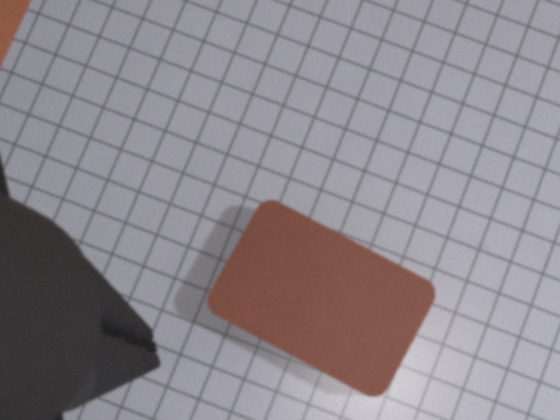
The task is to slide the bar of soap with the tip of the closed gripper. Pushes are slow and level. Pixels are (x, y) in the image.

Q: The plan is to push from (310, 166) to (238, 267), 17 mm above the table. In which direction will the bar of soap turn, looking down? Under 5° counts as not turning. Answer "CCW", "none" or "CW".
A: CCW
